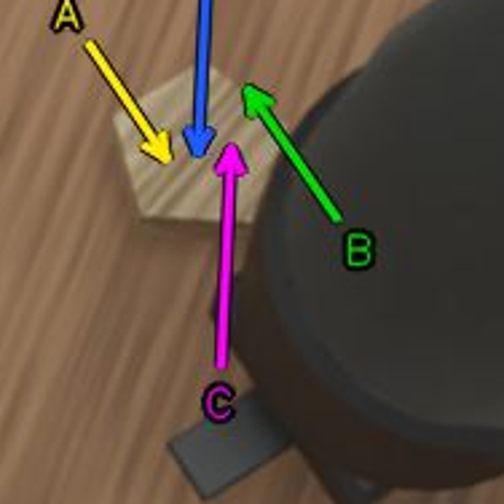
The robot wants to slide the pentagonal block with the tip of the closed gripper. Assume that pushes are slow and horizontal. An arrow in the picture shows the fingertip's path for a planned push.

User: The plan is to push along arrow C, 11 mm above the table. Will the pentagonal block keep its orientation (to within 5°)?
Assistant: No.
